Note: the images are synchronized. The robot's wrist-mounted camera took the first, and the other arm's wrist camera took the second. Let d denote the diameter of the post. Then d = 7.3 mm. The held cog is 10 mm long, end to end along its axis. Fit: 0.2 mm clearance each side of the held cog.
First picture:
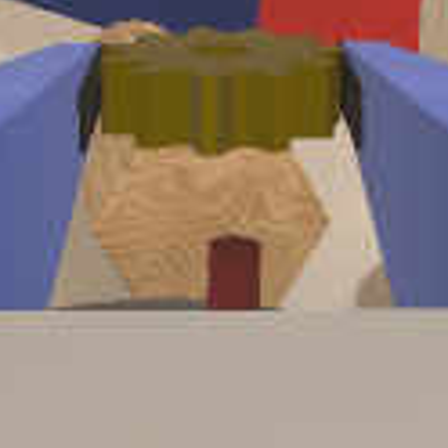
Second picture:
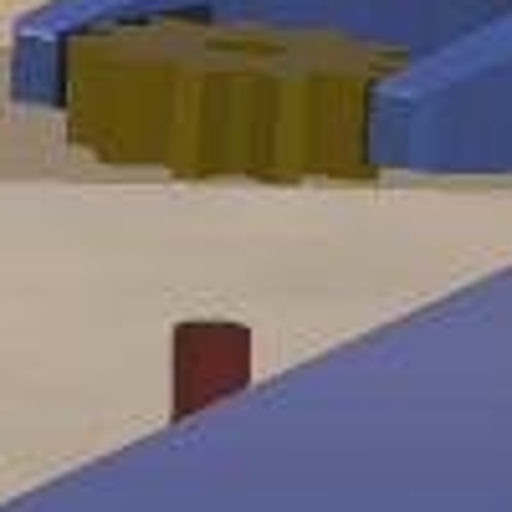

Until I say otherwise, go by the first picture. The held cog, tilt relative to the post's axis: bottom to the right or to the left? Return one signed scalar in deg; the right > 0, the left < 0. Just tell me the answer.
1
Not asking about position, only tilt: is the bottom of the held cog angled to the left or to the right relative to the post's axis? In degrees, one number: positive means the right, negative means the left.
1
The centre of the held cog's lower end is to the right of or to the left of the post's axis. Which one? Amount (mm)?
Left, 2 mm
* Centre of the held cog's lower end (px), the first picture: (221,121)
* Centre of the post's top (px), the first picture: (234,244)
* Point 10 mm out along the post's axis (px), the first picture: (236,174)
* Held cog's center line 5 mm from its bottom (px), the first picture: (220,84)
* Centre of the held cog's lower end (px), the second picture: (240,150)
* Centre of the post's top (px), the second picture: (212,328)
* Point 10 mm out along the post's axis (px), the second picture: (215,223)
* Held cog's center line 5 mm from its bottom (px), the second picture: (243,97)
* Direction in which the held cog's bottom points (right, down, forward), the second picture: [-0.10, 0.96, 0.25]
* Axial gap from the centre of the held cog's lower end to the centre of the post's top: 17 mm
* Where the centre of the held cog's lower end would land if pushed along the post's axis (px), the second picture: (233,331)
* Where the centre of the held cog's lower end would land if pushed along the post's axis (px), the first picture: (218,245)
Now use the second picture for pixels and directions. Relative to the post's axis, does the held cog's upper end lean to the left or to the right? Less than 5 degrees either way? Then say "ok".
ok
